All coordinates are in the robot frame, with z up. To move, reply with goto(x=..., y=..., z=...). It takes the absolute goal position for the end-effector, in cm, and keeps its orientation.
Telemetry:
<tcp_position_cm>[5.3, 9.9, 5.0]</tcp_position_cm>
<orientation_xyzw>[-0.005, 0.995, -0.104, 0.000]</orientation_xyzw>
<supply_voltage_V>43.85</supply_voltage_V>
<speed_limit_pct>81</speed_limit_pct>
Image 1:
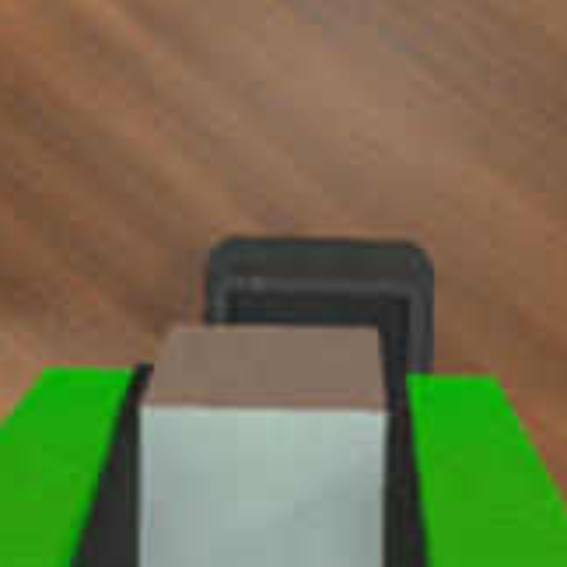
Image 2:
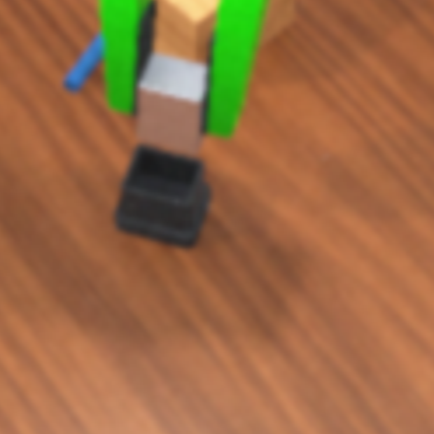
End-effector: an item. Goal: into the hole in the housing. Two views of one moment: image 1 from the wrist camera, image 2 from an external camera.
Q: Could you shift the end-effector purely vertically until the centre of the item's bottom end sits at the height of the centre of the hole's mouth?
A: goto(x=5.3, y=9.9, z=2.6)
